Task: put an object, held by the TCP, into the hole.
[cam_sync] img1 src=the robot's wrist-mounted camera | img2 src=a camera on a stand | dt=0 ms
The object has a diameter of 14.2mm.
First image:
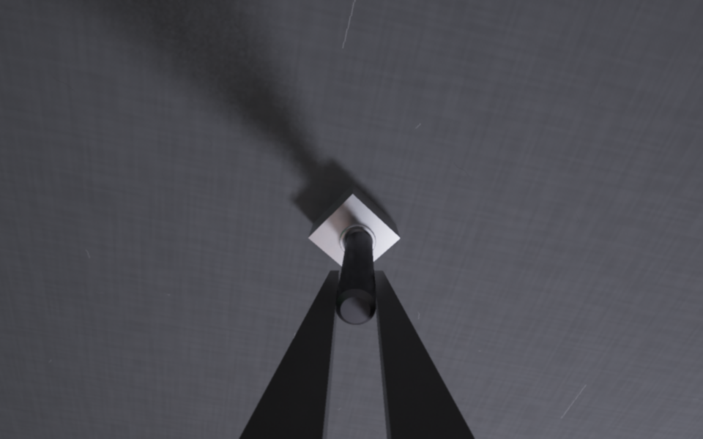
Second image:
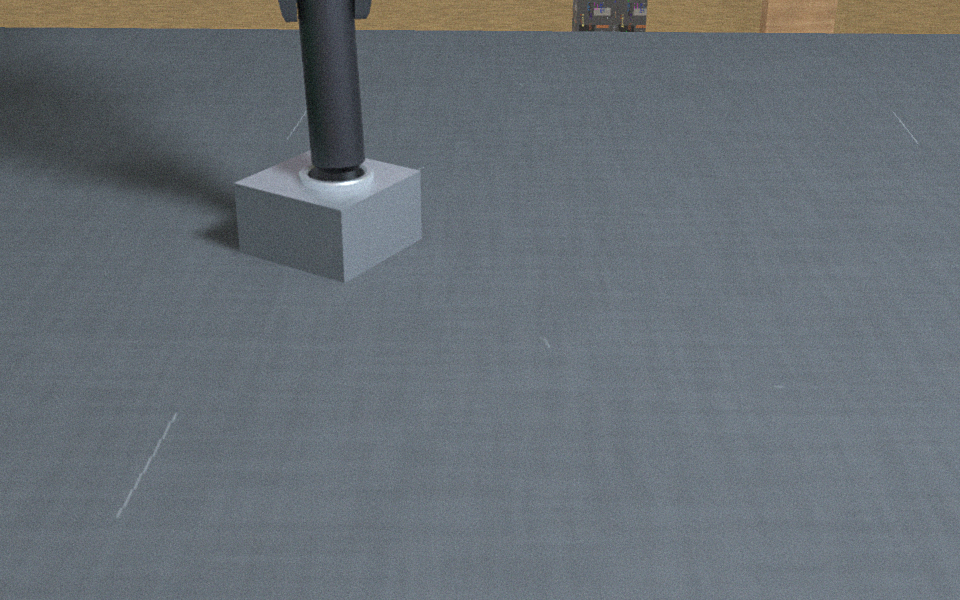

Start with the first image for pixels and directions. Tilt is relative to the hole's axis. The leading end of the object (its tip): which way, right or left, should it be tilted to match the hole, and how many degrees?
Left, 2°
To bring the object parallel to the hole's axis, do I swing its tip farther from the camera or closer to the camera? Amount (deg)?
Closer, 5°
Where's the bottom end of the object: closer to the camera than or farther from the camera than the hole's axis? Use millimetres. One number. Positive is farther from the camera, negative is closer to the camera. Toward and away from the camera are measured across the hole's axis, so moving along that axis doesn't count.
0.0
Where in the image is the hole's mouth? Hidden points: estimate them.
(357, 242)
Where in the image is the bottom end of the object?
(359, 242)
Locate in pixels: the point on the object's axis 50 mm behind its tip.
(356, 287)
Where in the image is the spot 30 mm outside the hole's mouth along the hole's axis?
(357, 270)
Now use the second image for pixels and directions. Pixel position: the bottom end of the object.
(339, 168)
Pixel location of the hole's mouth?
(336, 170)
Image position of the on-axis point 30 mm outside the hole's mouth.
(330, 59)
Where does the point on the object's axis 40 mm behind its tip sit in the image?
(326, 14)
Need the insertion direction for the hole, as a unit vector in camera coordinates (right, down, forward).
[-0.01, 0.90, 0.44]
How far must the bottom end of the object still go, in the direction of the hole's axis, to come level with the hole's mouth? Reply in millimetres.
0.6 mm
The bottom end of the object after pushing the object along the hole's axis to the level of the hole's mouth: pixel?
(339, 170)
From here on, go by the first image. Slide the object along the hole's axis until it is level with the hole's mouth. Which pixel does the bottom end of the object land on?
(359, 242)
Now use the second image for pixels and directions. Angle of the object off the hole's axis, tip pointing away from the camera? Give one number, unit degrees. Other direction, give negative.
-5
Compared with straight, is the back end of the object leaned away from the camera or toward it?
Away from the camera
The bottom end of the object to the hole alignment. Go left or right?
Left
